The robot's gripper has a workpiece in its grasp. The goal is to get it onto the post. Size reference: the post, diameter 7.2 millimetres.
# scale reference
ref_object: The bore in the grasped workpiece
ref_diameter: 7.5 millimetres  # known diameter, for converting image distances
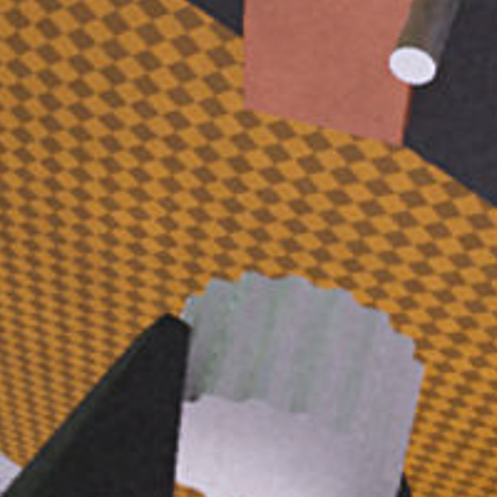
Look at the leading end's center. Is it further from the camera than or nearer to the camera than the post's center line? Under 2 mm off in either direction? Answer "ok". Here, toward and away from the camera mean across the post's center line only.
ok
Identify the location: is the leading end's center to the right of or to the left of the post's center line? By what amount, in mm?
left, 1.6 mm
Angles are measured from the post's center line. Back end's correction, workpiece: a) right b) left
b
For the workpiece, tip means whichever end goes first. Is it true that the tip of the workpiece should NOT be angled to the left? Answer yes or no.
yes
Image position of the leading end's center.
(300, 350)
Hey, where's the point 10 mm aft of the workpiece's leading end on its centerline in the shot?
(281, 419)
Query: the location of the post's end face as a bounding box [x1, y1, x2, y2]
[389, 48, 435, 83]
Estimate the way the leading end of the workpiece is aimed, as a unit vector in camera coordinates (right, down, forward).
[0.13, -0.79, 0.60]
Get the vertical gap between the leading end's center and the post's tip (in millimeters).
54.3 mm
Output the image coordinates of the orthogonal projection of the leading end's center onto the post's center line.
(312, 357)
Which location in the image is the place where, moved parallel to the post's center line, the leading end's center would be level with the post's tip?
(403, 59)
